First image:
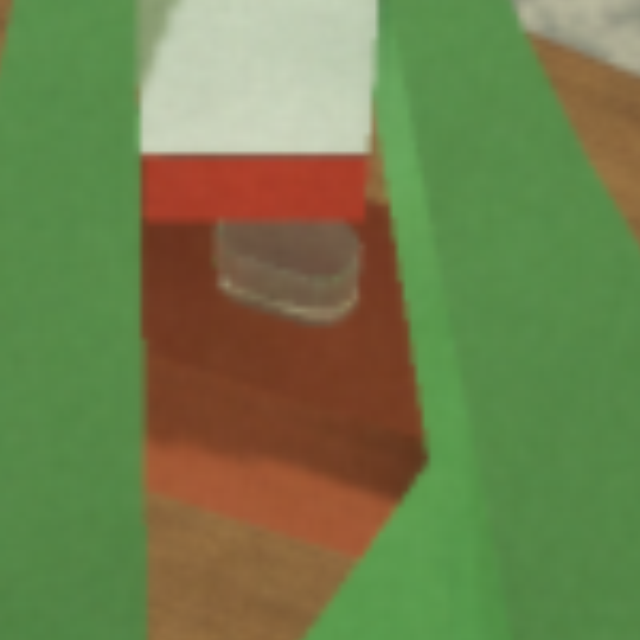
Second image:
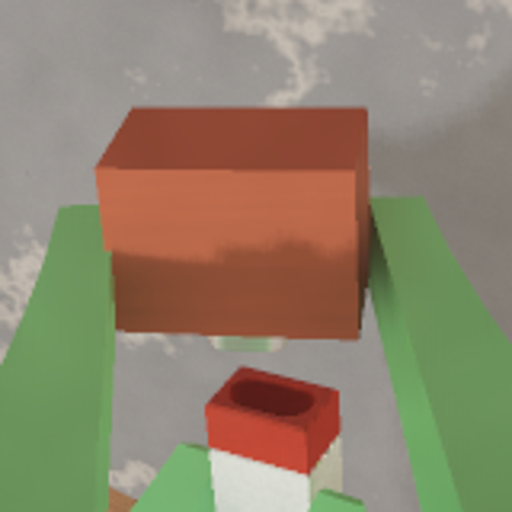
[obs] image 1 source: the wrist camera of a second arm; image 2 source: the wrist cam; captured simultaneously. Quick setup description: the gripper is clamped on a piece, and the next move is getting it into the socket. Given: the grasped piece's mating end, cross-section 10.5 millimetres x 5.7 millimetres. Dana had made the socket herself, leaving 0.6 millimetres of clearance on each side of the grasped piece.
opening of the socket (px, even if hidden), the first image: x=255, y=165
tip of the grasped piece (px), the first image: x=288, y=236
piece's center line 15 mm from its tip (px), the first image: x=285, y=345
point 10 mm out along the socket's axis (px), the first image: x=254, y=248
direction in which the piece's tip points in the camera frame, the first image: [-0.03, -0.70, -0.72]
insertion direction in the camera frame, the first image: [-0.02, -0.71, -0.70]
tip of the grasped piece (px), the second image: x=250, y=340
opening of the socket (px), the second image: x=271, y=395
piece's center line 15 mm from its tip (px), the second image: x=242, y=235
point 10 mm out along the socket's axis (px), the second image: x=266, y=331
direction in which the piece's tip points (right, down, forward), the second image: [0.08, 0.92, 0.39]
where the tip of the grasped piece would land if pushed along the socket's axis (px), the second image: x=254, y=392
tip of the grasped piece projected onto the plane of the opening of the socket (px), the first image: x=290, y=167
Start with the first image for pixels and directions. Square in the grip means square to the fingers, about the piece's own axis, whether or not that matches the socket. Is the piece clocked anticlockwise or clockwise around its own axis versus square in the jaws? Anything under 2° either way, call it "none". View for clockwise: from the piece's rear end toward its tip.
clockwise
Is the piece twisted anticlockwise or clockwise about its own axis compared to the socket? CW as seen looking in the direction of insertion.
anticlockwise
